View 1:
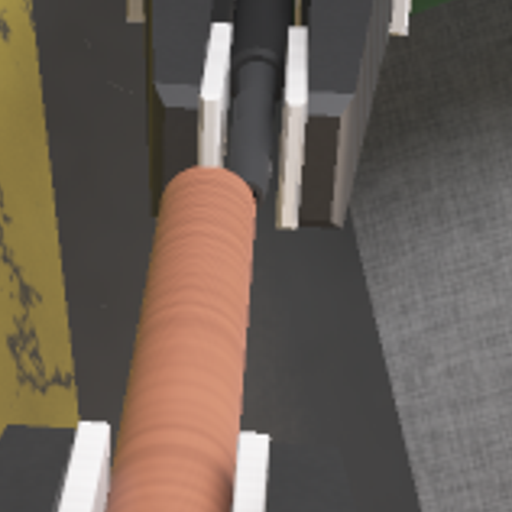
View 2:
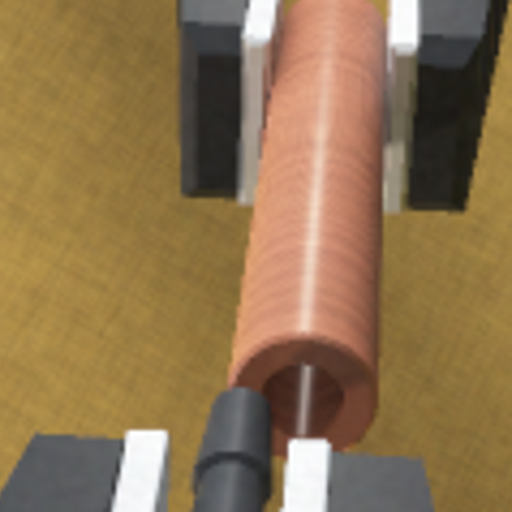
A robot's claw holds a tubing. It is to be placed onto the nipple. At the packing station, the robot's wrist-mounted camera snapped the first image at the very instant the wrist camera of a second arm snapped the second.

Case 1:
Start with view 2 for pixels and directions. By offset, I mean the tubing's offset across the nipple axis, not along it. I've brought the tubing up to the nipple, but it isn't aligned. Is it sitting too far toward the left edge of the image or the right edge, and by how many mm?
The right edge, 3 mm
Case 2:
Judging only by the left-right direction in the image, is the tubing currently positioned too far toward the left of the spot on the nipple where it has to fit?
No
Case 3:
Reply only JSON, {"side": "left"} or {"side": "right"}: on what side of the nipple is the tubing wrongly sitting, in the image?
{"side": "right"}
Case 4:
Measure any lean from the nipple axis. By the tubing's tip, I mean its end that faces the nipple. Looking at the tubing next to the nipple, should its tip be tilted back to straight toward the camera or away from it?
Its tip should be tilted back away from the camera.
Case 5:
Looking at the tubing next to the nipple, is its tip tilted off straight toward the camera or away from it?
Its tip is tilted off toward the camera.
